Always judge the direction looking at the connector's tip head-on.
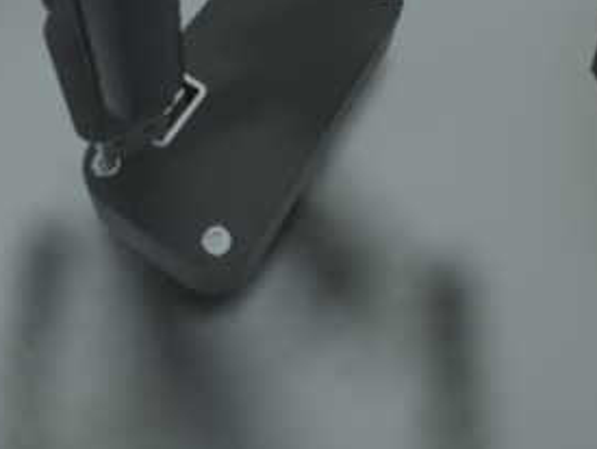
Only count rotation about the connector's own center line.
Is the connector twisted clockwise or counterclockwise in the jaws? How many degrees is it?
counterclockwise, 4°

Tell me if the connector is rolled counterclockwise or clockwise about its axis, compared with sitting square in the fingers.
counterclockwise
